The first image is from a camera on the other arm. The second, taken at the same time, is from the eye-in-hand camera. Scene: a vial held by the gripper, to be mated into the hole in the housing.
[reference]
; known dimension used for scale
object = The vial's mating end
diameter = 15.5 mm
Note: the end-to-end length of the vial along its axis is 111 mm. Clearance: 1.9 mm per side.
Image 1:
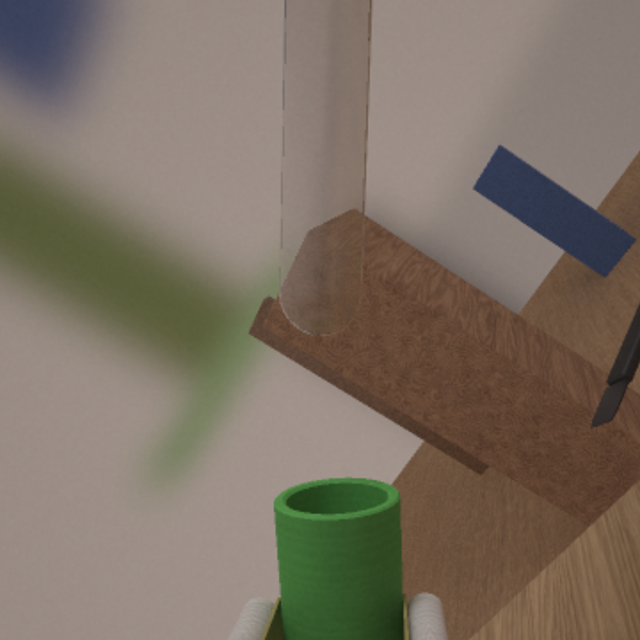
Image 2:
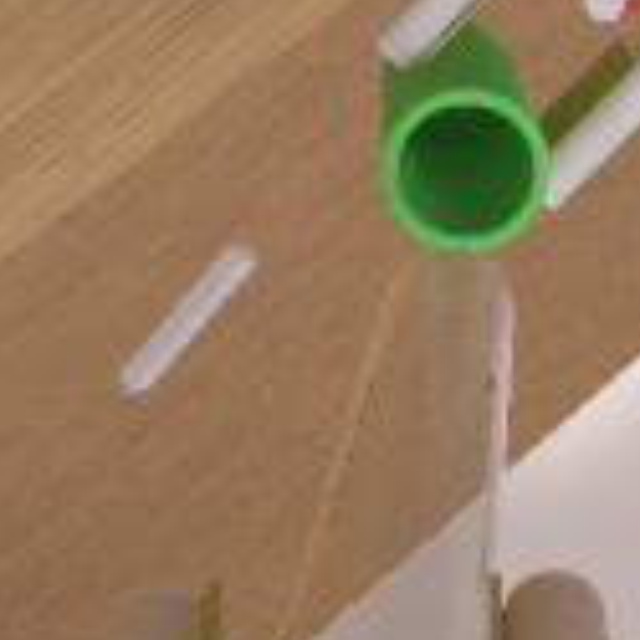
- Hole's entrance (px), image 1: (337, 495)
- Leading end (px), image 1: (319, 335)
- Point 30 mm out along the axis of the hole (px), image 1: (329, 333)
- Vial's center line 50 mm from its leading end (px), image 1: (327, 51)
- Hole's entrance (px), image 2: (465, 172)
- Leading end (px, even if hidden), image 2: (452, 291)
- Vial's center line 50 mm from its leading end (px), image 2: (417, 477)
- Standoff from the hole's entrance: 29.5 mm
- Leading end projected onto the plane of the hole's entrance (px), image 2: (443, 220)
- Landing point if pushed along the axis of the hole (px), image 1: (327, 484)
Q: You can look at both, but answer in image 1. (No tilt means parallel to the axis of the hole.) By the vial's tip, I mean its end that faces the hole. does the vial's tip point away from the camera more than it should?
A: no
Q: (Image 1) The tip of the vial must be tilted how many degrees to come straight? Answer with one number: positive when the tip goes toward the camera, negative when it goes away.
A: -4°
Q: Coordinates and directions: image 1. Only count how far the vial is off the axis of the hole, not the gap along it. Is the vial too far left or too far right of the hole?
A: left
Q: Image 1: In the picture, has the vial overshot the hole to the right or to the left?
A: It has overshot to the left.
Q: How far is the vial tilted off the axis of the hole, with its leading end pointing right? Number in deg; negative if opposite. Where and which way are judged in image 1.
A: -5
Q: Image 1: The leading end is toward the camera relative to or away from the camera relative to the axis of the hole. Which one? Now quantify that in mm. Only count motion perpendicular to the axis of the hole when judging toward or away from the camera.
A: Away, 7.4 mm
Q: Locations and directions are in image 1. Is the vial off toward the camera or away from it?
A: away
